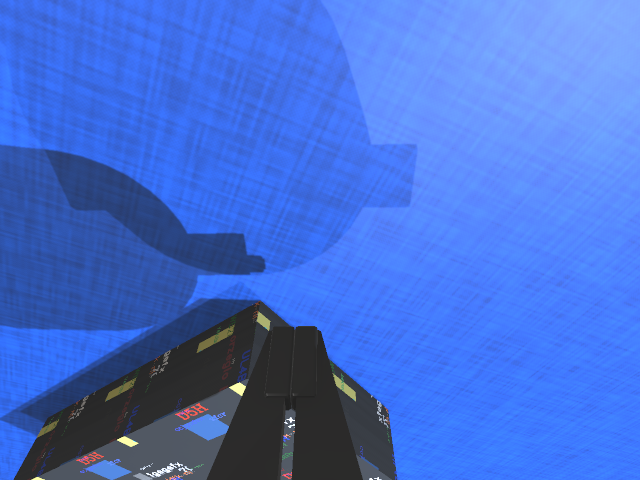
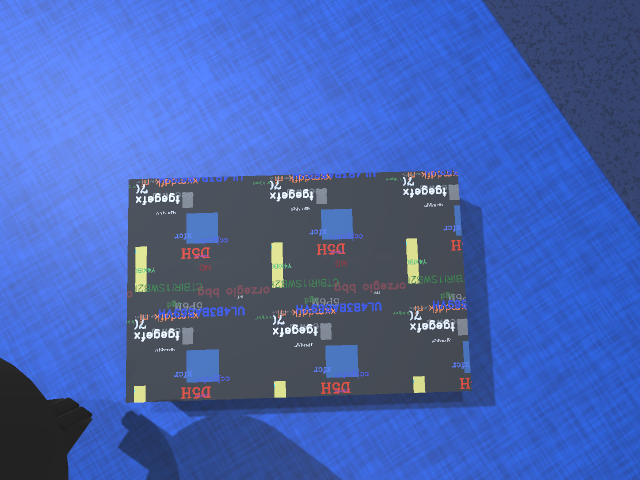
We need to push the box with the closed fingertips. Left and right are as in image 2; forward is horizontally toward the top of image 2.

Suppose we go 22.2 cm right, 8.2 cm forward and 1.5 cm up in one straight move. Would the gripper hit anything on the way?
Yes.
